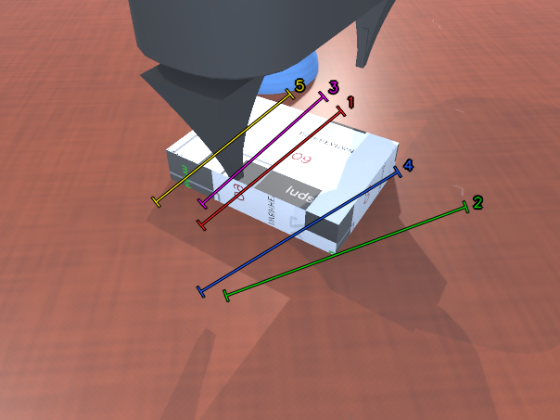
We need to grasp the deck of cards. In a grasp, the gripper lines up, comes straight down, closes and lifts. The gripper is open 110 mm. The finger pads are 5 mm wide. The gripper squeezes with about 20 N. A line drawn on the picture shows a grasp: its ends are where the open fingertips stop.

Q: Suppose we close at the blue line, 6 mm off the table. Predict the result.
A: It slips out as the fingers close.
